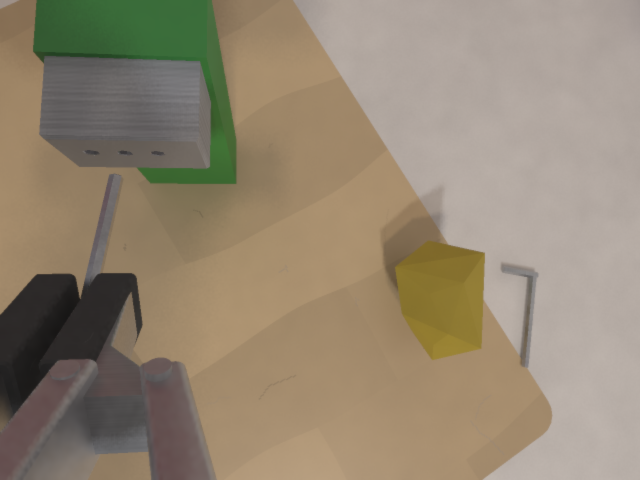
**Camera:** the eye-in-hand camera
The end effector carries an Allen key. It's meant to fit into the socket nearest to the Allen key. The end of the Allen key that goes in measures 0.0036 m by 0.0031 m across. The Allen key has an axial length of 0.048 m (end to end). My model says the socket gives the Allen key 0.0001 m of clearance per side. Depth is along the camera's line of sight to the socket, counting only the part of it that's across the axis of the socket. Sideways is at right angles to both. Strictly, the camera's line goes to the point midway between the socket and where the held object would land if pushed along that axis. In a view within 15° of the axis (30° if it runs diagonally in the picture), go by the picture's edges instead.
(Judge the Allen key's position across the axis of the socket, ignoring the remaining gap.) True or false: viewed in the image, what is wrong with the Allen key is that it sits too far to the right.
False
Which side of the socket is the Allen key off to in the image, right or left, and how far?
Left, 1.7 mm
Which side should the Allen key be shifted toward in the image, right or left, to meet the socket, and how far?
Right, 1.7 mm
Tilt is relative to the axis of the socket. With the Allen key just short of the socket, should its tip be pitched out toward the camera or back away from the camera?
Out toward the camera
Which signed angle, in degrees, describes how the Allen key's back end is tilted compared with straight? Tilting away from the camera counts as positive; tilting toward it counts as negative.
-8.0°
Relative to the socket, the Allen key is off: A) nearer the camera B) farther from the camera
A
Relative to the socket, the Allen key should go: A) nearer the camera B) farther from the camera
B
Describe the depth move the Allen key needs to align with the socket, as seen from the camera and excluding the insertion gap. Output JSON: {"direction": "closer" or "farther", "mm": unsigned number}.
{"direction": "farther", "mm": 1.6}
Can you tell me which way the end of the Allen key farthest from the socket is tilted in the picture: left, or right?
Left
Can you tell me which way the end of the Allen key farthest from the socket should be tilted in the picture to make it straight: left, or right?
Right
